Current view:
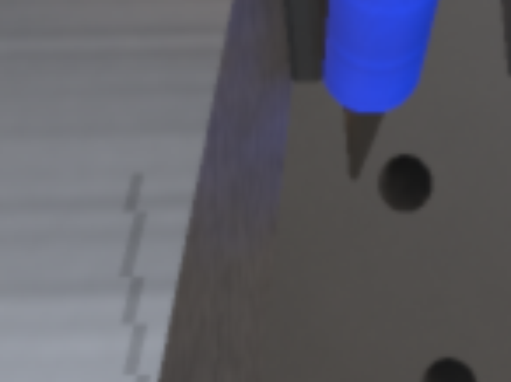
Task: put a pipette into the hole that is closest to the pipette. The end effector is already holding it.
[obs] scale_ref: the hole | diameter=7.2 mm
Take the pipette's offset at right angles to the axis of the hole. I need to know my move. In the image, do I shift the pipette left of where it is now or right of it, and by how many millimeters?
Right of it, 1.7 mm
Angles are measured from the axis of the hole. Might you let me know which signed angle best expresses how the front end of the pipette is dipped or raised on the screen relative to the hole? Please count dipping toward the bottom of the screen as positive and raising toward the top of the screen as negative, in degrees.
+28°
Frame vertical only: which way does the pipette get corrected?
Toward the bottom
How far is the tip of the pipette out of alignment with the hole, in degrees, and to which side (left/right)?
14 degrees, left
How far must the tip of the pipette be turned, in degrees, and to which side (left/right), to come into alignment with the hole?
14 degrees, right
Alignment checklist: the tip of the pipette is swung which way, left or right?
left
